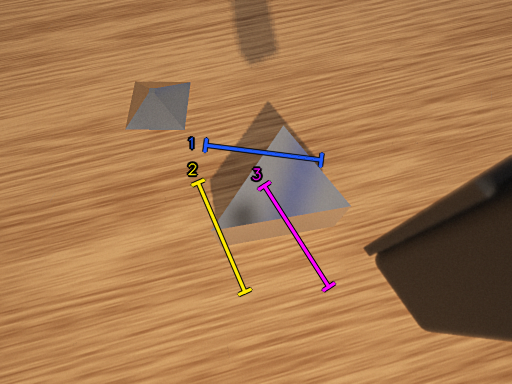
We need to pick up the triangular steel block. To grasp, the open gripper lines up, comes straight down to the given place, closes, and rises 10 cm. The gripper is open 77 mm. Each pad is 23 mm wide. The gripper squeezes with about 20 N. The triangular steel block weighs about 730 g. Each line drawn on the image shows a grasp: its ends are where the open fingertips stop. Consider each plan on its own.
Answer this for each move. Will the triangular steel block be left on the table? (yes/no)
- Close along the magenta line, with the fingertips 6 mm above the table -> yes
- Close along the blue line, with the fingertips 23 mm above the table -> yes
